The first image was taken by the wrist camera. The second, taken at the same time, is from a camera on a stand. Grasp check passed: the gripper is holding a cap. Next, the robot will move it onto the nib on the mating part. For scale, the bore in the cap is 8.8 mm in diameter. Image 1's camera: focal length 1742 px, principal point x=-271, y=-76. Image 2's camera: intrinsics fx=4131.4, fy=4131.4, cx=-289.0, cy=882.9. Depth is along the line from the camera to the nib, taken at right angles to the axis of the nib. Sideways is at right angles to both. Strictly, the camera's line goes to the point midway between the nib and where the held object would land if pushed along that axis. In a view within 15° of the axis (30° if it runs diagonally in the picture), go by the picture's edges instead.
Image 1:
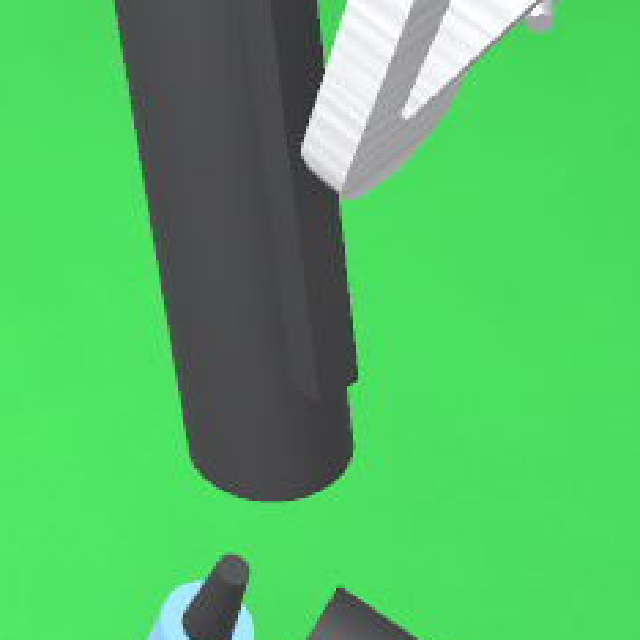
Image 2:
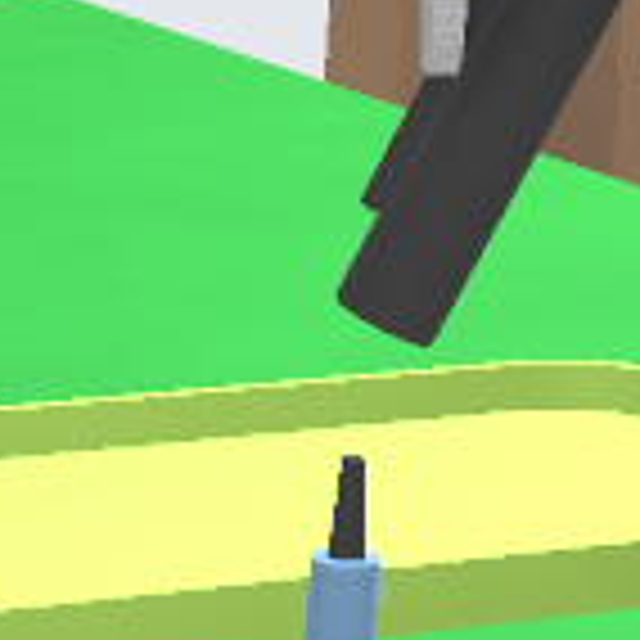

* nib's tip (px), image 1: x=233, y=569
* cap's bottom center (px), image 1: x=269, y=445
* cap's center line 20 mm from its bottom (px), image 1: x=238, y=218
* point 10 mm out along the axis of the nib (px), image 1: x=260, y=509
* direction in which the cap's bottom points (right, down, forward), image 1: [0.23, 0.88, 0.41]
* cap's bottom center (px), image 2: x=382, y=321
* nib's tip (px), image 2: x=353, y=458
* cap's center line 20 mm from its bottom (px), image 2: x=477, y=146
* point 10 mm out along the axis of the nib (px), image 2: x=359, y=364
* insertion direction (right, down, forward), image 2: [-0.01, 0.94, 0.34]
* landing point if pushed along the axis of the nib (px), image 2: x=372, y=462
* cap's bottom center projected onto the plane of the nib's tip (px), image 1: x=229, y=538
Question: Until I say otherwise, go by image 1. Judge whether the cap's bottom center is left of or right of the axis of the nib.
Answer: left
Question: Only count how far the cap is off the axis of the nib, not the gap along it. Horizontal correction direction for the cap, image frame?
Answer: right
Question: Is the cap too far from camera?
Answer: Yes
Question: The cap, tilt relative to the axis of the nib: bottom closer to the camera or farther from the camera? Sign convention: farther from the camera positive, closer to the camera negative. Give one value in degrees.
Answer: -11
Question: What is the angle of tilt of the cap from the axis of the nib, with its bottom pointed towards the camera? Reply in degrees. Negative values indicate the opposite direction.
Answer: +11
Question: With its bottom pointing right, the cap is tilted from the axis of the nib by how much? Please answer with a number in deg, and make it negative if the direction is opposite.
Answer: +22
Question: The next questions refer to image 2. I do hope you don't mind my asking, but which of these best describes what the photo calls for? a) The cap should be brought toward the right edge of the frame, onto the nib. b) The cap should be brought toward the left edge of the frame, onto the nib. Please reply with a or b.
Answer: b
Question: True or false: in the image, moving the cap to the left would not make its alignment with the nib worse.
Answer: True
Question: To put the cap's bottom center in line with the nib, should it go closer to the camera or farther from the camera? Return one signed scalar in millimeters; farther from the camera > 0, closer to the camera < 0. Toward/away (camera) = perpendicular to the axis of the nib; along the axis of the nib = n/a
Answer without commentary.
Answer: +1.4
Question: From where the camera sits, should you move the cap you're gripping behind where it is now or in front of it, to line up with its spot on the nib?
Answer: Behind
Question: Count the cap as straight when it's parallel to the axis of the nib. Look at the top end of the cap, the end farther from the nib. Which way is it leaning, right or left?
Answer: Right
